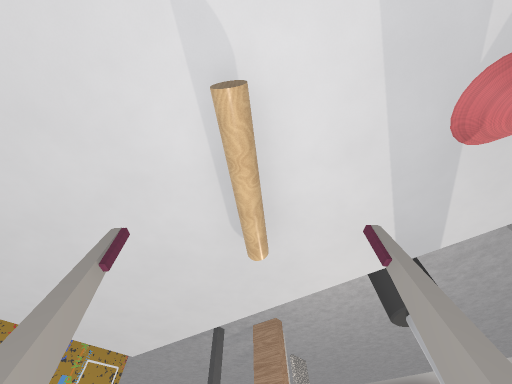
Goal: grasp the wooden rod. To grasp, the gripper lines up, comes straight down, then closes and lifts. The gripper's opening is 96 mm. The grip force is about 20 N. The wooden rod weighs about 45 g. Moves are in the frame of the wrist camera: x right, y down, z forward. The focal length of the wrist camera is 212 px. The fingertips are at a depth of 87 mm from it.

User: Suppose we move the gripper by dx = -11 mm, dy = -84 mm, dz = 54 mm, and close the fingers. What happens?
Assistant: It's held firmly, and lifts cleanly.

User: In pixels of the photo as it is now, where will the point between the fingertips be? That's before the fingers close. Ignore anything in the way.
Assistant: (235, 87)
